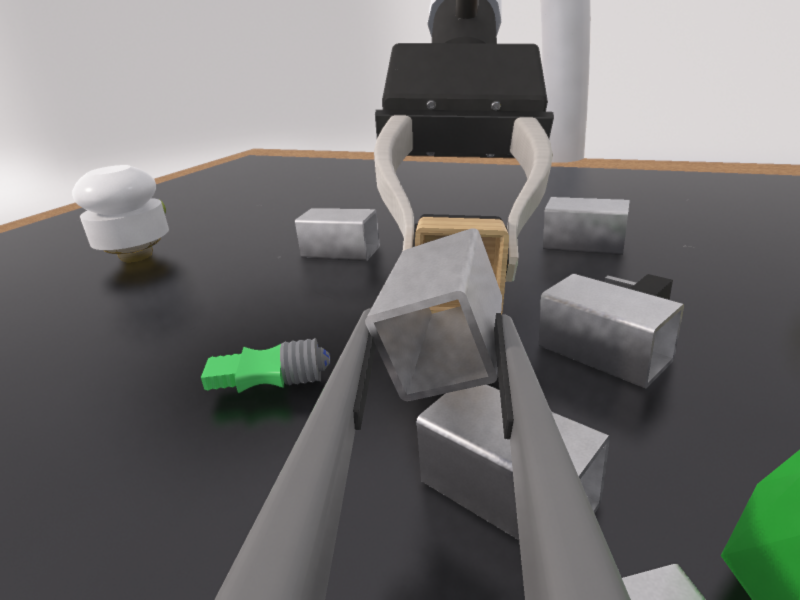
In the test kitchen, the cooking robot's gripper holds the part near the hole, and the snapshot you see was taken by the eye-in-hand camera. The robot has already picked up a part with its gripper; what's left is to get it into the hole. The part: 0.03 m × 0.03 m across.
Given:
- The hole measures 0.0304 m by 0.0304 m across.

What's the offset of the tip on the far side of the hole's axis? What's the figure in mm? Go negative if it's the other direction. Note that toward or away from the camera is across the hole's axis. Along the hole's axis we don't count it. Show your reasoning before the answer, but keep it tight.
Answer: Tip at [451, 276], hole at [459, 273]
Gap along the axis ≈ 18.5 mm
Pushed straight in, it lands at [451, 261]
Its miss has a component of 12.0 px to the near side
Scale that way ≈ 2.38 px/mm
Offset = 12.0 / 2.38 = 5.0 mm
So: -5.0
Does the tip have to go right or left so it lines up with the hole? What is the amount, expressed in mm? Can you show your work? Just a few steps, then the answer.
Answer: Tip at [451, 276], hole at [459, 273]
Gap along the axis ≈ 18.5 mm
Pushed straight in, it lands at [451, 261]
Its miss has a component of 7.9 px left
Scale that way ≈ 2.5 px/mm
Offset = 7.9 / 2.5 = 3.2 mm
So: right, 3.2 mm
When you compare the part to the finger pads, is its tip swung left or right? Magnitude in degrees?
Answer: right, 7°
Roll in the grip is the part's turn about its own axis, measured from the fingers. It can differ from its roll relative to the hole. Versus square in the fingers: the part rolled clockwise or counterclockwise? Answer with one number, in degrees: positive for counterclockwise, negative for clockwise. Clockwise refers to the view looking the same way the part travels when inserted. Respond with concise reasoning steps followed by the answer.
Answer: Across its tip, its midline runs from [414, 287] to [490, 264]
Square in the fingers, that would run from [411, 272] to [492, 279]
So it's rolled about 23° counterclockwise
So: 23
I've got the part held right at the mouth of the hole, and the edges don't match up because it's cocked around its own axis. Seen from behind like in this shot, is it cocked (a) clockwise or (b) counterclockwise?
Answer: b
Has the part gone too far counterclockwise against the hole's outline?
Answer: Yes
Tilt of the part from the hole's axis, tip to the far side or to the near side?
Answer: near side
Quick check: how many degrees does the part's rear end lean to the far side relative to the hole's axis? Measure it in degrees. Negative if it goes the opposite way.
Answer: 5
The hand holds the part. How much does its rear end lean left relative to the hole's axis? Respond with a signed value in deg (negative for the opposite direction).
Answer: 7
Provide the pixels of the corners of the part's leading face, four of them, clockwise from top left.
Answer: [399, 251], [477, 226], [503, 300], [428, 320]
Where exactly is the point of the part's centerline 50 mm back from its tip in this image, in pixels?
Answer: [432, 345]
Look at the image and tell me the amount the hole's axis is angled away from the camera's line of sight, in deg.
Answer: 18°
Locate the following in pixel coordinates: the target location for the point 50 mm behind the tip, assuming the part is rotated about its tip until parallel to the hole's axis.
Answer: [451, 330]
